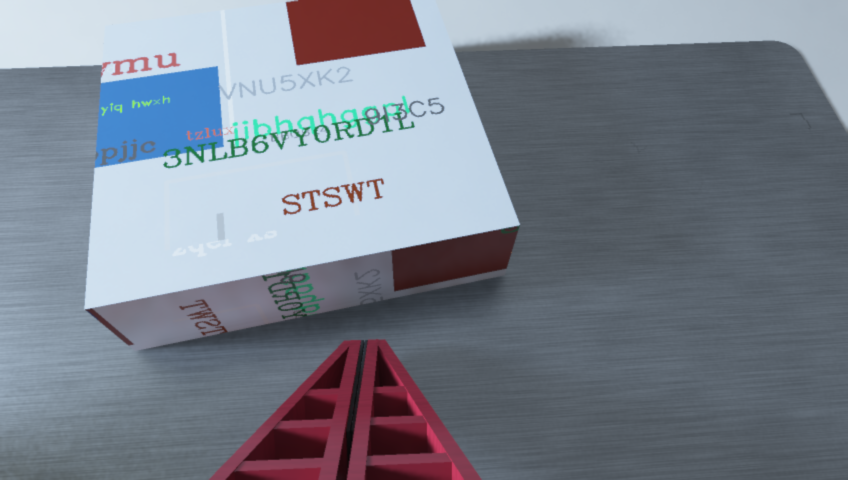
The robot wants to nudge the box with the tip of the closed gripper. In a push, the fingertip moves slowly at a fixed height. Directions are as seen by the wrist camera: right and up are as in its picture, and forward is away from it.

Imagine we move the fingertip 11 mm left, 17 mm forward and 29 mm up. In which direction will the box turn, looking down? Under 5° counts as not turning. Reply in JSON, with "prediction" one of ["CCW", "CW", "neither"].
{"prediction": "neither"}

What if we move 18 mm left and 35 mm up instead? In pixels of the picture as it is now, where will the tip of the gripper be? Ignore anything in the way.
(293, 220)

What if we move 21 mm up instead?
(365, 279)
